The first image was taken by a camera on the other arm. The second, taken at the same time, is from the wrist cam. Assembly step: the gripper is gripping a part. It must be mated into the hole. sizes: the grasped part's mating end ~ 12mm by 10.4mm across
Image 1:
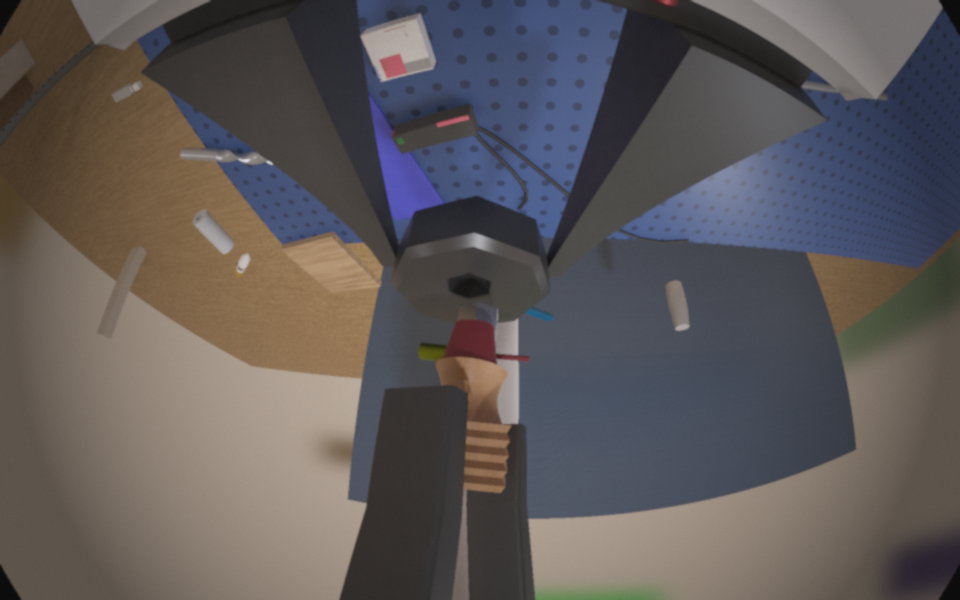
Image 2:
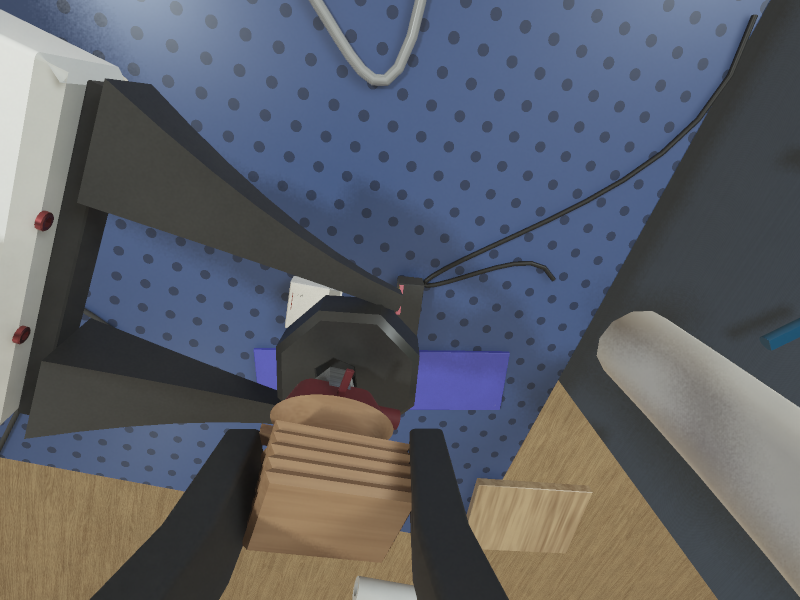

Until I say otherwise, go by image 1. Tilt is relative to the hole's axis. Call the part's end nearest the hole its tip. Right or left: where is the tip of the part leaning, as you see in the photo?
right

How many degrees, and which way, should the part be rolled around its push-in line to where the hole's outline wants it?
7° clockwise.

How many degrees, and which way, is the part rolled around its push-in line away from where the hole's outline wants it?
7° counterclockwise.

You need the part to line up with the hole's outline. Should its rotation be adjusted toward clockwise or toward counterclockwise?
It should be adjusted toward clockwise.

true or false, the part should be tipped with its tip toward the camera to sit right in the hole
false

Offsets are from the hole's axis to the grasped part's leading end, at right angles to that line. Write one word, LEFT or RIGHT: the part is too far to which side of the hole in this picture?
RIGHT
